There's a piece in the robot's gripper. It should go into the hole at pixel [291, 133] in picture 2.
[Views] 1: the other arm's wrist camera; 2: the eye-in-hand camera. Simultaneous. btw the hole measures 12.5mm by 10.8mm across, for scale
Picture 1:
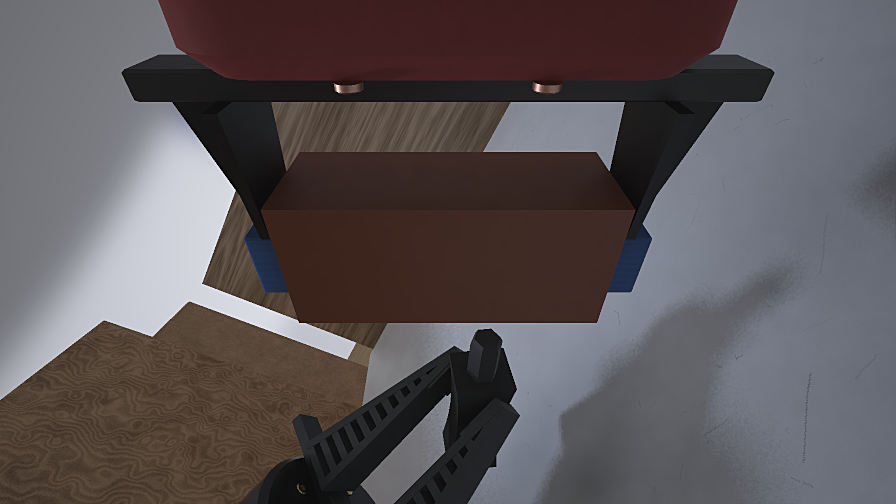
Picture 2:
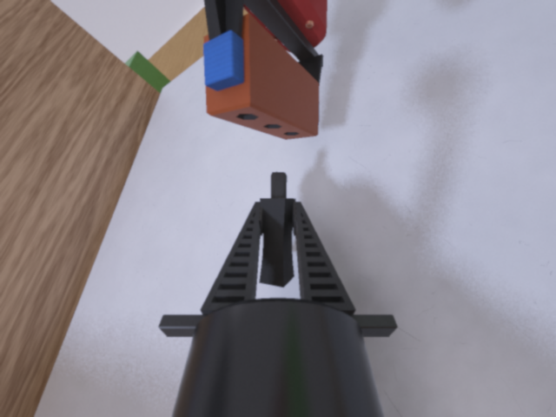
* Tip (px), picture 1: (487, 337)
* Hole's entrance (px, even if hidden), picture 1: (519, 293)
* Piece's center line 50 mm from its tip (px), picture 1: (474, 415)
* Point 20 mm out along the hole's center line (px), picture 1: (512, 337)
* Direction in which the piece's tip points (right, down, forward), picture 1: [0.05, -0.79, -0.61]
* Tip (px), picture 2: (278, 172)
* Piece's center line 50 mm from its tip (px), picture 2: (277, 240)
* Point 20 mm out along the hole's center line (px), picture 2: (291, 162)
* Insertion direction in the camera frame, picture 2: [0.00, -0.99, -0.12]
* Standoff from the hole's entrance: 27.6 mm
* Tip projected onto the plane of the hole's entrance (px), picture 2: (278, 132)
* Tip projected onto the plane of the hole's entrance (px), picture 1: (492, 280)
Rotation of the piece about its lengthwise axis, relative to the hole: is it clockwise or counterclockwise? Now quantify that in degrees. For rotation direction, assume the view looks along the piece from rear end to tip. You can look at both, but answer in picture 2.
Clockwise, 9 deg
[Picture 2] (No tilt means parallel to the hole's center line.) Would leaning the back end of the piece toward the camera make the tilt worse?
Yes
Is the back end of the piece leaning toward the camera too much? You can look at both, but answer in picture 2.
Yes
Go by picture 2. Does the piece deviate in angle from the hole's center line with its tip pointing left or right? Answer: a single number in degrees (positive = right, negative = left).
+1
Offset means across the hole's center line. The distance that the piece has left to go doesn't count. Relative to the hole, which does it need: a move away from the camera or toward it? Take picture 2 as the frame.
away
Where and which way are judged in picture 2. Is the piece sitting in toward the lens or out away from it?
in
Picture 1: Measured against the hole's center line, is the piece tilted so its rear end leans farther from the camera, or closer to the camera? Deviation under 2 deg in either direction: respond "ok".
ok
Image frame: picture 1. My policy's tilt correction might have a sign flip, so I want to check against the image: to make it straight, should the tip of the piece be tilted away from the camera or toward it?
The tip should be tilted toward the camera.
